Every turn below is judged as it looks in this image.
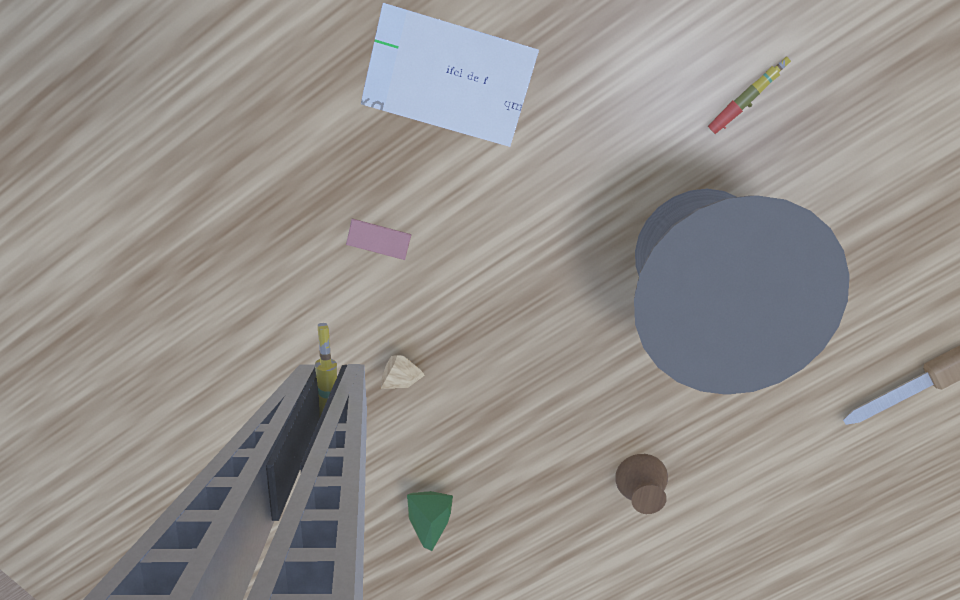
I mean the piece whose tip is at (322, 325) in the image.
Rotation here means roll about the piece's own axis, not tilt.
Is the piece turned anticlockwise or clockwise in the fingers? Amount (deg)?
19 degrees anticlockwise

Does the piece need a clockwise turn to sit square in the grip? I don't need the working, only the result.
Yes
